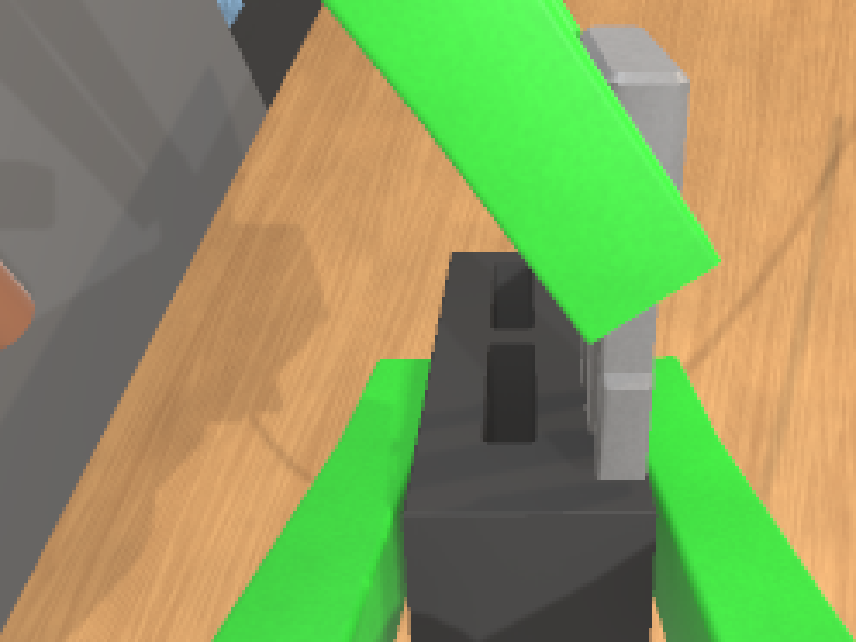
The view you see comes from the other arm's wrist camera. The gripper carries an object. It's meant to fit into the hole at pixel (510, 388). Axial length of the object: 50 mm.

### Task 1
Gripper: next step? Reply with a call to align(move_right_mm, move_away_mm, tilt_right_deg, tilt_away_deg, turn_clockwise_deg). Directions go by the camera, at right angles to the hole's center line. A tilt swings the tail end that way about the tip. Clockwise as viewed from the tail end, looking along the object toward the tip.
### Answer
align(-14.0, 14.0, -1, 0, 1)
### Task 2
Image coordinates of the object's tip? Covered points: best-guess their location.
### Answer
(610, 424)
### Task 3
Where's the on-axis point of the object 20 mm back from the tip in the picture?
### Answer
(617, 285)
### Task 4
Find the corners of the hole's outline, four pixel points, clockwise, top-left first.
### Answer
(488, 342), (535, 342), (537, 443), (480, 443)
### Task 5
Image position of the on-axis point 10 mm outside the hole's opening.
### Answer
(509, 326)
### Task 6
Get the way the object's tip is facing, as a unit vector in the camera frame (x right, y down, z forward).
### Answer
[0.00, 0.92, 0.39]
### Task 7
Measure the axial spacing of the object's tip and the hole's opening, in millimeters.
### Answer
1.9
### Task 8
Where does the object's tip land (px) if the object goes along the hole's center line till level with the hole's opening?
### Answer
(609, 437)
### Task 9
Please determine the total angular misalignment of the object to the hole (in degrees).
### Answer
1
